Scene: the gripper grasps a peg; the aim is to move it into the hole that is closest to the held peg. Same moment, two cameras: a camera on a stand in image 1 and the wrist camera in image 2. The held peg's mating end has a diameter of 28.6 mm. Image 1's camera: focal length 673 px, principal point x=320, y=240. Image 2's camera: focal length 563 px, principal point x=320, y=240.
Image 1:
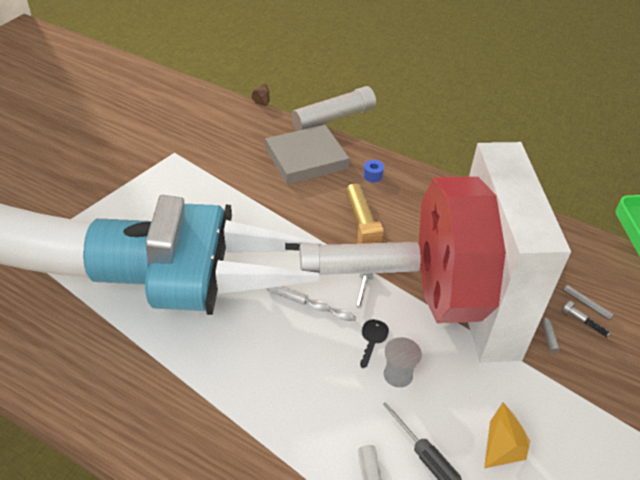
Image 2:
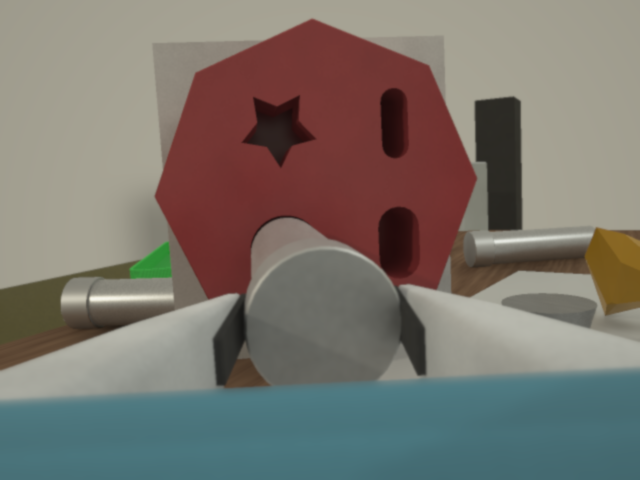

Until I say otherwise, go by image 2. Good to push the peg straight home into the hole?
Yes. It's lined up and straight, so slide it straight in.
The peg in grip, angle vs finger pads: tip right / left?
Left
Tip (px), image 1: x=416, y=256
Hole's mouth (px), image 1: x=427, y=256
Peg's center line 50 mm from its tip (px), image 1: x=365, y=258
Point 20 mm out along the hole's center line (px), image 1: x=406, y=256
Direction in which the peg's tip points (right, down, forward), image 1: [1.00, -0.03, 0.08]
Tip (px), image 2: x=287, y=253
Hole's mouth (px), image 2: x=286, y=250
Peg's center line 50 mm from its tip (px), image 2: x=298, y=274
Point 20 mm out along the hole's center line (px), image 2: x=289, y=257
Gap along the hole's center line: 10 mm
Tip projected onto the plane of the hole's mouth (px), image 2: x=285, y=250
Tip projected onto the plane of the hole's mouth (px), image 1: x=427, y=256
